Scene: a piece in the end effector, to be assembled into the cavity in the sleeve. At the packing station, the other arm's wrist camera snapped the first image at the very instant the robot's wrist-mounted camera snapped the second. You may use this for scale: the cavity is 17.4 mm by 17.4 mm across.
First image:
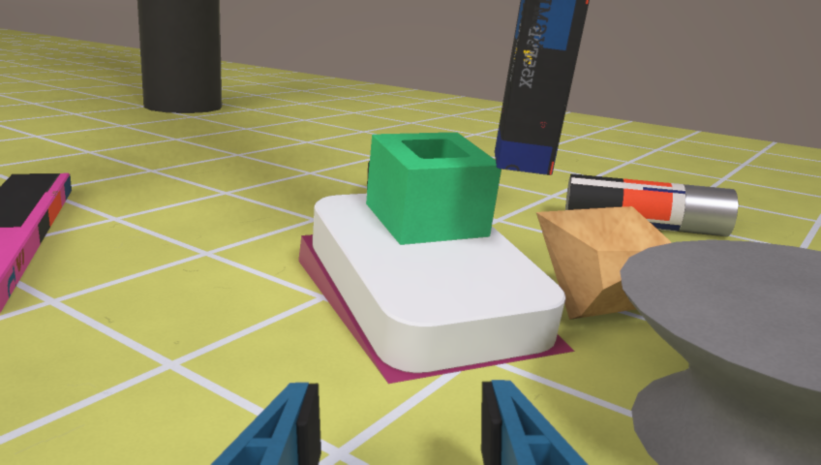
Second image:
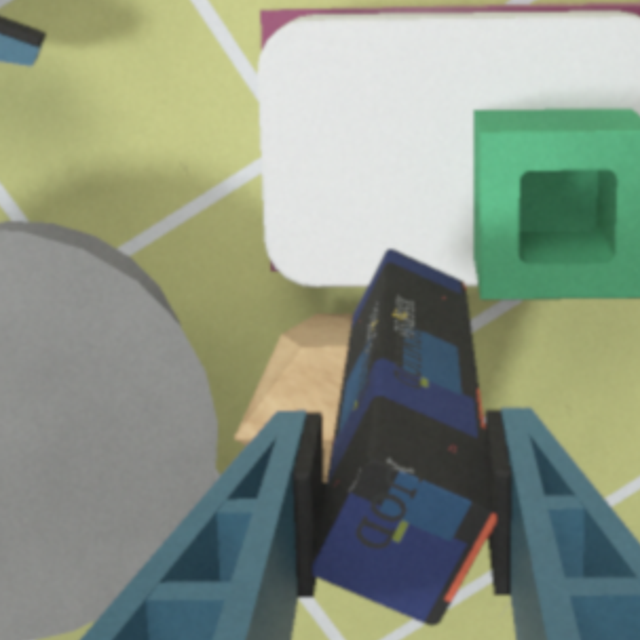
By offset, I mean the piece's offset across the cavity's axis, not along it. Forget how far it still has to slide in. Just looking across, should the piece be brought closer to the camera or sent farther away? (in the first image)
farther away
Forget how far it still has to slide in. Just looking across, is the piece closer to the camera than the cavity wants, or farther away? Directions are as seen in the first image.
closer
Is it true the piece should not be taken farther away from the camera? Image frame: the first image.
No
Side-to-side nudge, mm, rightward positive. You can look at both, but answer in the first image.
-26 mm
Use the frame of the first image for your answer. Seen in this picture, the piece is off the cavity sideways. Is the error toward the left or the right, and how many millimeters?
Toward the right, 26 mm
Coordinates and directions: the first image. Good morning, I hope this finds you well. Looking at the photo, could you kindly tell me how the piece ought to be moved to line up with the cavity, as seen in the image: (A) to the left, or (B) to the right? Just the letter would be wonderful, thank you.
A
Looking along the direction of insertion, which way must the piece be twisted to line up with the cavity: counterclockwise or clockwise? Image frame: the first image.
counterclockwise
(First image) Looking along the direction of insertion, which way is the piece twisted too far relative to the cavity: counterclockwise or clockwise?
clockwise
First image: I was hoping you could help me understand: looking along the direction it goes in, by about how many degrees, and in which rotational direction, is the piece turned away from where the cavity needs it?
26° clockwise
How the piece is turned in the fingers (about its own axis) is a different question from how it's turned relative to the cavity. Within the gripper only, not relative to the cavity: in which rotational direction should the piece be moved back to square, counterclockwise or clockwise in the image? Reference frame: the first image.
Counterclockwise
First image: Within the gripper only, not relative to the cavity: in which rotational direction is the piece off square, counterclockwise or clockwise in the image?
Clockwise
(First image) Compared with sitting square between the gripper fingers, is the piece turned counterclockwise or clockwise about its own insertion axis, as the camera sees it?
Clockwise
